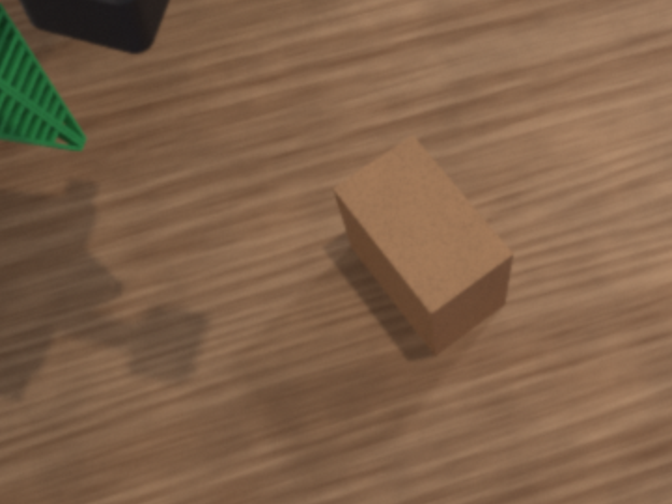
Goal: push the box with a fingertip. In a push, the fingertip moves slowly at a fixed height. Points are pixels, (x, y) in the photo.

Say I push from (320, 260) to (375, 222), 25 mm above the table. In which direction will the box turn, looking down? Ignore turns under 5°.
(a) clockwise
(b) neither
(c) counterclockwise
a
